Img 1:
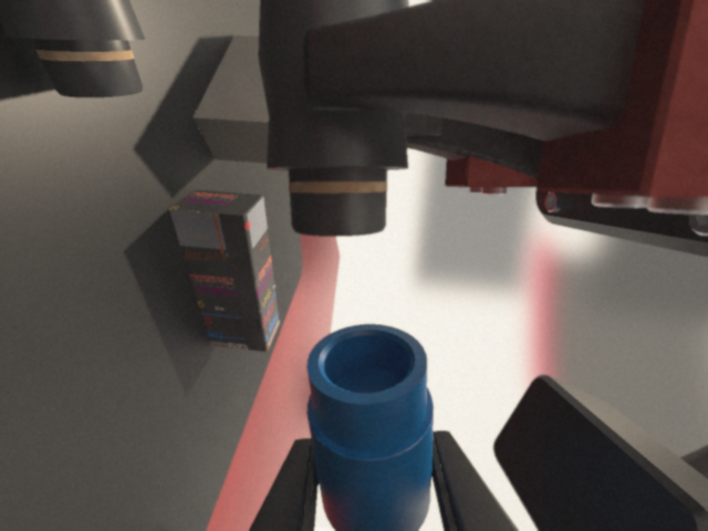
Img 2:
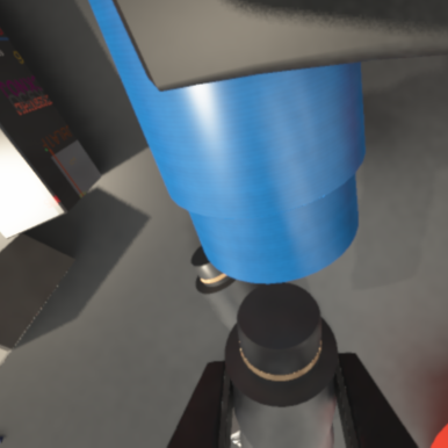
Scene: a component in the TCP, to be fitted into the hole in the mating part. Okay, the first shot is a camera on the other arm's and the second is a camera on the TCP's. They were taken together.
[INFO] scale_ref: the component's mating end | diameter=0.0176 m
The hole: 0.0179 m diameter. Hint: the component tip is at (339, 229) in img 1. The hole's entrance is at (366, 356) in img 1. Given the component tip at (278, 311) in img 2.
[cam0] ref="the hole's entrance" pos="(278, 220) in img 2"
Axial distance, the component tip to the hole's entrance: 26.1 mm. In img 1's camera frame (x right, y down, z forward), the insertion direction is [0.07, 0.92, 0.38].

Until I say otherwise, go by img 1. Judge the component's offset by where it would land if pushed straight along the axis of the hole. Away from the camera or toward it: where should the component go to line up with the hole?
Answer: Toward it

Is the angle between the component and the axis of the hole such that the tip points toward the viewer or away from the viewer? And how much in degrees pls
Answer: toward, 8 degrees

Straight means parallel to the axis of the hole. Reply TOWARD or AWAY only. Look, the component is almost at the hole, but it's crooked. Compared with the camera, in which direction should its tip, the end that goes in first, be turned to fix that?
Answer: AWAY

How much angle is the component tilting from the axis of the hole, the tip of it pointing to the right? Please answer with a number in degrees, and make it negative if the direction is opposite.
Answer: -4
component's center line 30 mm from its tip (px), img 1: (336, 45)
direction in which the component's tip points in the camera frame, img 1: [0.01, 0.97, 0.26]
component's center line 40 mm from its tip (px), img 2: (285, 421)
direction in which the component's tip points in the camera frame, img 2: [-0.06, -0.90, -0.44]
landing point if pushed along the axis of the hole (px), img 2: (250, 212)
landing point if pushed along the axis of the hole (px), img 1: (349, 344)

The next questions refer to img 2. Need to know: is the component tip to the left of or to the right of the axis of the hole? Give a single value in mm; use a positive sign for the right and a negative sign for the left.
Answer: -4.1

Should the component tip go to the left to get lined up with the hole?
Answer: no
